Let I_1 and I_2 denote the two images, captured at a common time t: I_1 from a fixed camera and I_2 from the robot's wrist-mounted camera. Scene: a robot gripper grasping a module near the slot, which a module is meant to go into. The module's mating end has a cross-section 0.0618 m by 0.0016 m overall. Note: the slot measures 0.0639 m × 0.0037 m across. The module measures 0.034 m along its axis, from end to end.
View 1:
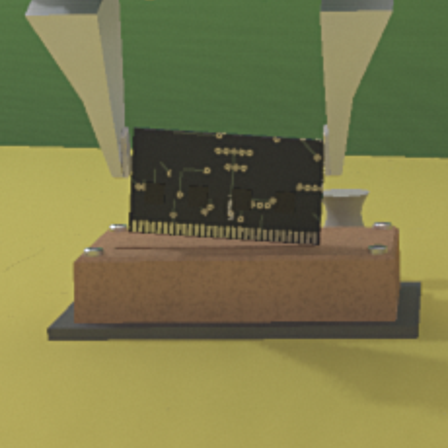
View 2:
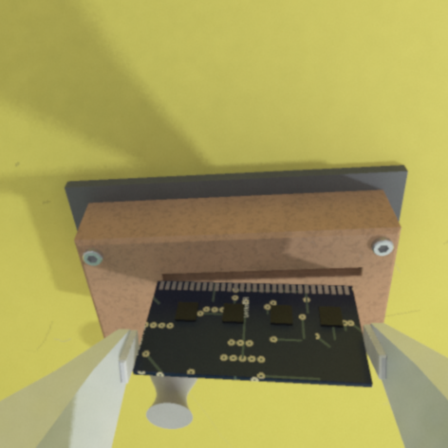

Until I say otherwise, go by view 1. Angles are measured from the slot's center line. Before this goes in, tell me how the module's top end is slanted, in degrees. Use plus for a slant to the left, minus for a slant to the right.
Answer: -4°

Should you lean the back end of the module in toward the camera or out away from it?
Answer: away

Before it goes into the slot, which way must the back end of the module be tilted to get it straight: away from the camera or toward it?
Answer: The back end must be tilted 3° away from the camera.

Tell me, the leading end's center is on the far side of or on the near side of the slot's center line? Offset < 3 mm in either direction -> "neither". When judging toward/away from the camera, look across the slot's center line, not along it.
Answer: neither
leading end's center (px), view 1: [224, 238]
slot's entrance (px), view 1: [214, 247]
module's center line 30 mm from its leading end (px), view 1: [229, 146]
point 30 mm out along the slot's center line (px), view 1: [213, 153]
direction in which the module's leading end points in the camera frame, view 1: [-0.06, 1.00, 0.08]
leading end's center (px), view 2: [252, 284]
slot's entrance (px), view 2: [260, 275]
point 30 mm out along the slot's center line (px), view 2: [267, 357]
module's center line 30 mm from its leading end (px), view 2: [248, 365]
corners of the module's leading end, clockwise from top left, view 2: [160, 280], [348, 284], [348, 288], [161, 283]
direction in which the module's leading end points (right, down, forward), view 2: [0.12, -0.51, 0.85]
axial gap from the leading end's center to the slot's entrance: 2.5 mm
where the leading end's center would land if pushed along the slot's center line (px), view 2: [251, 278]
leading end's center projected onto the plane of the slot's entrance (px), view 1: [224, 246]
